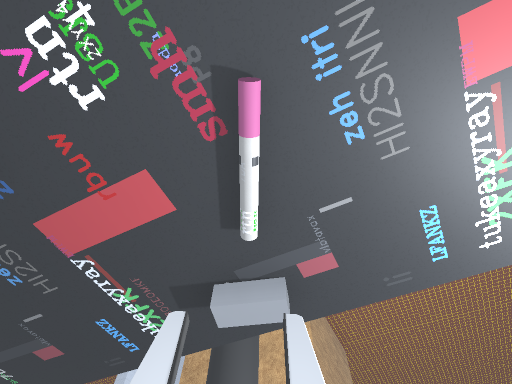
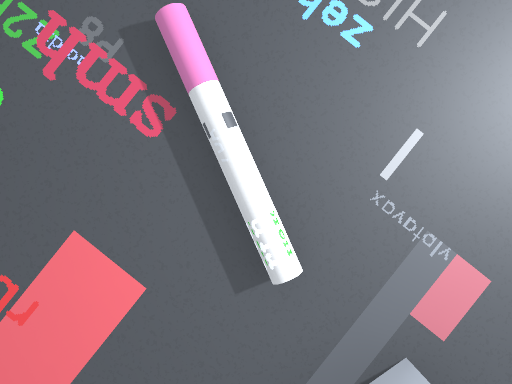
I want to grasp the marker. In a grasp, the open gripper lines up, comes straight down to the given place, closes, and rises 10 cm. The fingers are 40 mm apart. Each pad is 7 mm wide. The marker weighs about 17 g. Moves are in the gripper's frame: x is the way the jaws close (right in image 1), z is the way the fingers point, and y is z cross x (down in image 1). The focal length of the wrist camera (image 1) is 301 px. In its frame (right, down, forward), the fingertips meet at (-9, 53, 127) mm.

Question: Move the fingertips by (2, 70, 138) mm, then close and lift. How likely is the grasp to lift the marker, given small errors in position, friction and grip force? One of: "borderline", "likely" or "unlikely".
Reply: borderline
